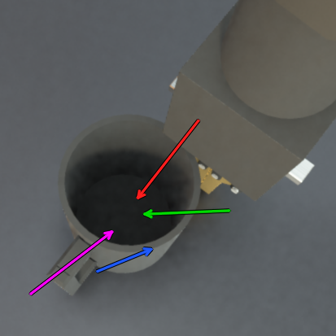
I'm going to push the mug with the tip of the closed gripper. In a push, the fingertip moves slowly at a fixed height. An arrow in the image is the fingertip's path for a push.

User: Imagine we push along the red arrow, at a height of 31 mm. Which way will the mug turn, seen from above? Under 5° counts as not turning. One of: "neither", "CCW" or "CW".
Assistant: neither
